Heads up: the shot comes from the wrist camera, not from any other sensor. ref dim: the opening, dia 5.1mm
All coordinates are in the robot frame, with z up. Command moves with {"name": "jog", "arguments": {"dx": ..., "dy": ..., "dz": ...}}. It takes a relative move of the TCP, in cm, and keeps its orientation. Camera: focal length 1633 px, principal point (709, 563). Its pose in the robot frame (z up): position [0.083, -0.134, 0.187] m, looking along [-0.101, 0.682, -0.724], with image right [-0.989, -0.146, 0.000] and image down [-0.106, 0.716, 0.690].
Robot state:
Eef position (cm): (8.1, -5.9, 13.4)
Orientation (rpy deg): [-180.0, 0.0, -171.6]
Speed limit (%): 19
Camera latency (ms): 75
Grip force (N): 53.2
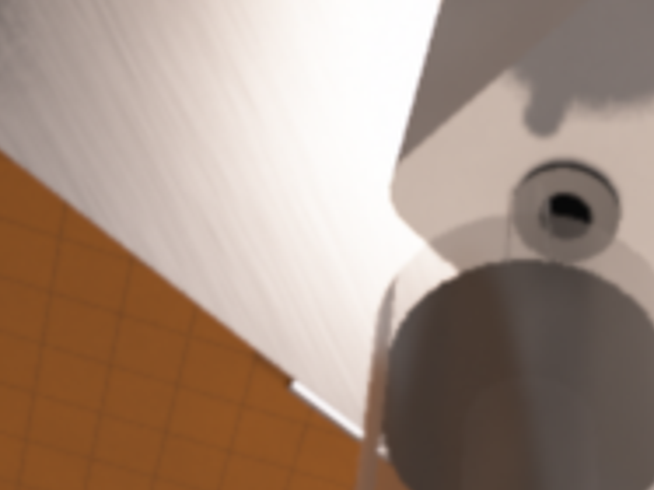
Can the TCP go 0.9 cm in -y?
{"name": "jog", "arguments": {"dx": 0.0, "dy": -0.9, "dz": 0.0}}
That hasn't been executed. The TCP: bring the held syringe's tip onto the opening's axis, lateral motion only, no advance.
{"name": "jog", "arguments": {"dx": -0.3, "dy": 0.5, "dz": 0.0}}
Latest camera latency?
75 ms
